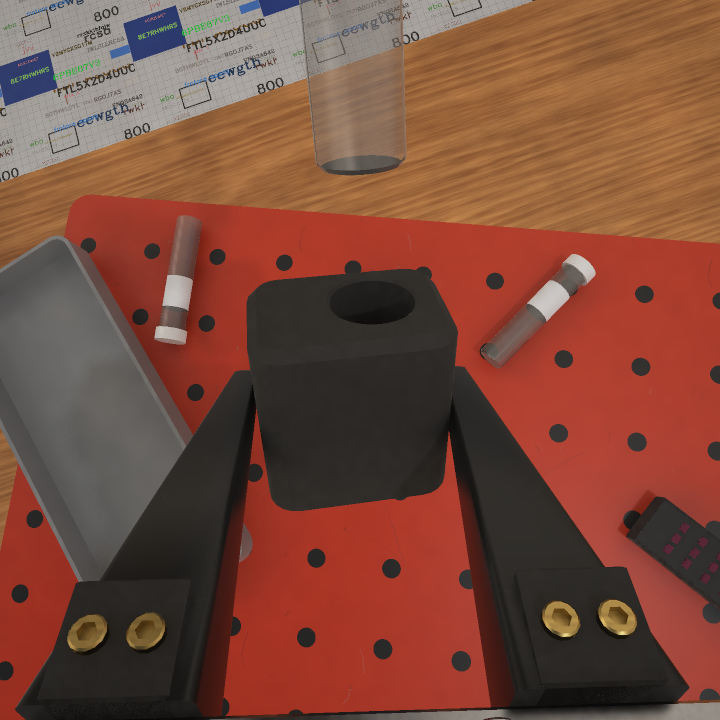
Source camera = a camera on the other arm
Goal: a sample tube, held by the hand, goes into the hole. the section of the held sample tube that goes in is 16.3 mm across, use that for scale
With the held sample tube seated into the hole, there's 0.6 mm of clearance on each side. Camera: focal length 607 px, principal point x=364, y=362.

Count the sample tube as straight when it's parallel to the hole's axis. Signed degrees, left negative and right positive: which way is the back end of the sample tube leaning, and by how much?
-3°
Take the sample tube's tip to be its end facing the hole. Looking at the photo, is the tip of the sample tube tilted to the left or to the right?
To the right.
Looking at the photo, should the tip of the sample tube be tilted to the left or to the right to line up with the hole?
To the left.
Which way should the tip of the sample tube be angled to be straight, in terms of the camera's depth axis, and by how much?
Away from the camera, 6°
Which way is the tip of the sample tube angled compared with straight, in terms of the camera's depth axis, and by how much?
Toward the camera, 6°
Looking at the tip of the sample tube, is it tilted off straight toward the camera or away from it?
Toward
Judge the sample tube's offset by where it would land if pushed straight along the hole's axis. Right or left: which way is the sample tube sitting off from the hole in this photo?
left
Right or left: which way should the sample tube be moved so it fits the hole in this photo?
right
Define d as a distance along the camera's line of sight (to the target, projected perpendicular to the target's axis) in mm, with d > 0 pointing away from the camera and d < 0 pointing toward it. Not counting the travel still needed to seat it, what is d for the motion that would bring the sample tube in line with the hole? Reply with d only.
-2.2
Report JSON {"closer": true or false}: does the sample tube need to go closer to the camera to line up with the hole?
{"closer": true}
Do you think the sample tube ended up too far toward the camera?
No
